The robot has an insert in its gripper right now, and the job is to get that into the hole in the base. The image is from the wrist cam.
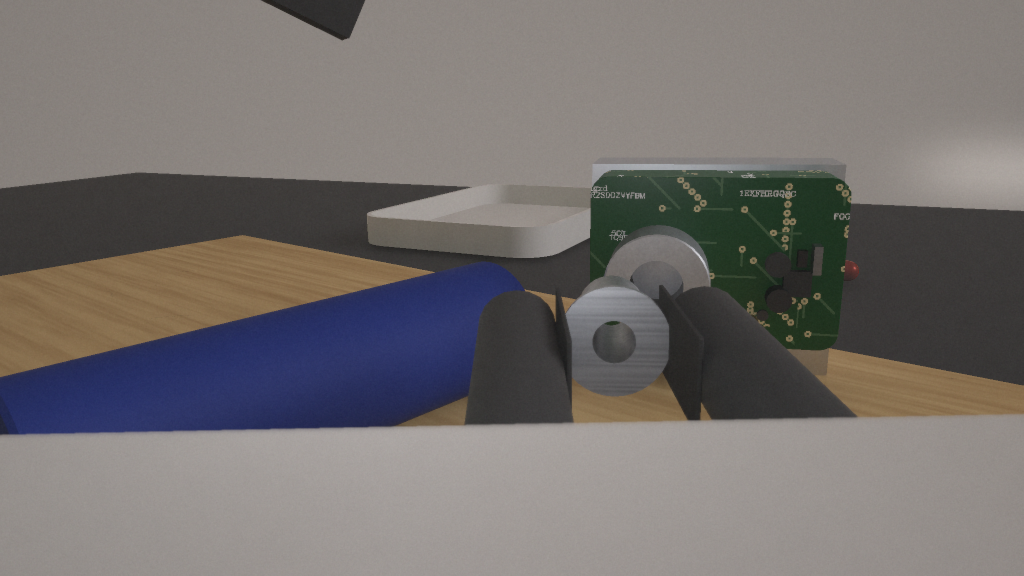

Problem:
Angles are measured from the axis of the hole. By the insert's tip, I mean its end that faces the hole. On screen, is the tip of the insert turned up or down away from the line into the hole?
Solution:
down
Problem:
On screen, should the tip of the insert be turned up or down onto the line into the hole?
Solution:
up
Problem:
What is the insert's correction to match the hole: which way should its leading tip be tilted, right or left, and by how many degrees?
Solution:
Right, 6 degrees
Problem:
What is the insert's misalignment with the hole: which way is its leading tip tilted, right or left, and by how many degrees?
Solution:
Left, 6 degrees
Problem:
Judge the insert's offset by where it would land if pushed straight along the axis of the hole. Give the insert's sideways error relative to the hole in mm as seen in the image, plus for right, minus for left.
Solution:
-7.7 mm
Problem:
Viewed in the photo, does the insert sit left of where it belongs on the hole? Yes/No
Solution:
Yes
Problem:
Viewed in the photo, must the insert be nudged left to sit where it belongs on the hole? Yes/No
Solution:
No
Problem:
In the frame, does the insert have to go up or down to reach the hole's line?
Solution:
It has to go down in the frame.
